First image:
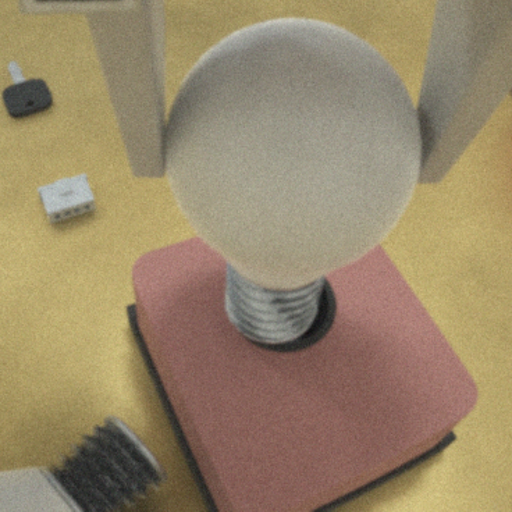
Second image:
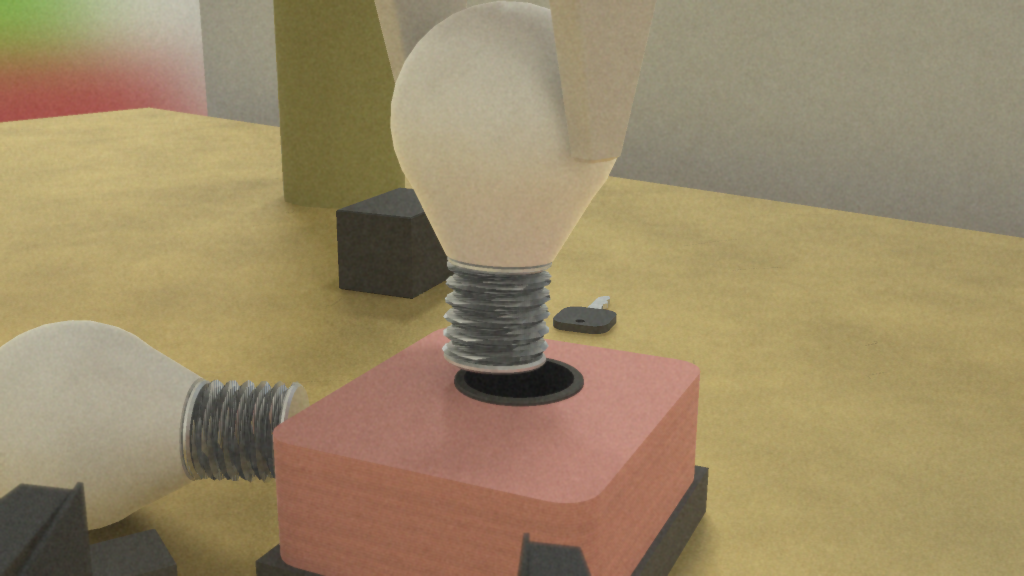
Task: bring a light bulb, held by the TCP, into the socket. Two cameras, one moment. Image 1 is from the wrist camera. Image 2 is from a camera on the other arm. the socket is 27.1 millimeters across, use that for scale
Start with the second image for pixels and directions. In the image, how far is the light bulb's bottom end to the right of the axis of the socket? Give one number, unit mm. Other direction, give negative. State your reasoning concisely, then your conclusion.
Lower end at (494, 359), socket at (519, 376)
Gap along the axis ≈ 4.3 mm
Pushed straight in, it lands at (494, 376)
Its miss has a component of 24.5 px left
Scale that way ≈ 4.07 px/mm
Offset = 24.5 / 4.07 = 6.0 mm
Final answer: -6.0
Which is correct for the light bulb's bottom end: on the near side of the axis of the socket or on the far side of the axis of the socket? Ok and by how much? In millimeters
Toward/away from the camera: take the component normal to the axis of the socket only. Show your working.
The second image: lower end at (494, 359), socket at (519, 376)
The first image: lower end at (270, 306), socket at (282, 301)
Let g be the gap along the axis, d the offset away from the second image's camera, and s the offset to the right in the second image
s ≈ -6.0 mm
In the second image it looks 4.1 mm out along the axis: 0.93 g + 0.36 d = 4.1
In the first image it looks -3.0 mm across the axis (right is positive): -0.9 d + 0.44 s = -3.0
Solving: g = 4.3 mm, d = 0.4 mm
Final answer: Far side, 0.4 mm
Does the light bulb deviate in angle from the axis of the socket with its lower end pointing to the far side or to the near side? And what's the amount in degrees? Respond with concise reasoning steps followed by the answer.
Lower end at (494, 359)
50 mm back along its center line: (505, 155)
If it were straight, that would be at (494, 156)
The difference has a component of 2.2 px to the far side
At about 0.71 px/mm, that's 2.2 / 0.71 = 3.1 mm
Its rear end leans asin(3.1 / 50) = 4° that way, so its lower end points to the near side
Final answer: Near side, 4°
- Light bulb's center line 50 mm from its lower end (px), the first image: (289, 175)
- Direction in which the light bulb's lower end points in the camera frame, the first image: [0.03, 0.75, 0.66]
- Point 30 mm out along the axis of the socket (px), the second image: (519, 258)
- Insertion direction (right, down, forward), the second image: [-0.01, 0.96, 0.28]
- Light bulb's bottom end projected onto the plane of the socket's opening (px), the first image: (268, 314)
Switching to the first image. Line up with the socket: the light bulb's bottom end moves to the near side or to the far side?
Far side
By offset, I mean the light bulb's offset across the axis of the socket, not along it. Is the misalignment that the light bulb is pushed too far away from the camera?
No
